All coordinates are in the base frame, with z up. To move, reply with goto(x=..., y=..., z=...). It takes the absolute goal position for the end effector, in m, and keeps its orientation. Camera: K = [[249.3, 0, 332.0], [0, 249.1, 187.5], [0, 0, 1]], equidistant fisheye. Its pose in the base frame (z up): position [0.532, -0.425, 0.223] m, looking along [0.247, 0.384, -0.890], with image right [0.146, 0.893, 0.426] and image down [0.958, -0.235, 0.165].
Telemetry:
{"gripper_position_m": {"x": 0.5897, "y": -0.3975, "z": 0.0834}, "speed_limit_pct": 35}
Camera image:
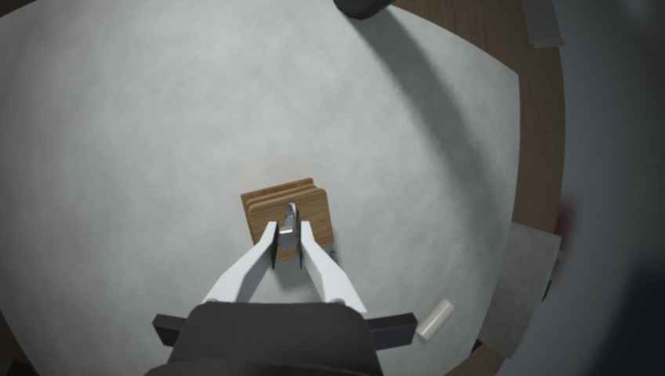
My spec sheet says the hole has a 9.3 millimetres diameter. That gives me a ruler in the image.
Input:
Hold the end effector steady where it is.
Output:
goto(x=0.5897, y=-0.3975, z=0.0834)

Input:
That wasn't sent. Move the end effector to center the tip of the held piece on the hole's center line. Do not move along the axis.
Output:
goto(x=0.5960, y=-0.3965, z=0.0834)
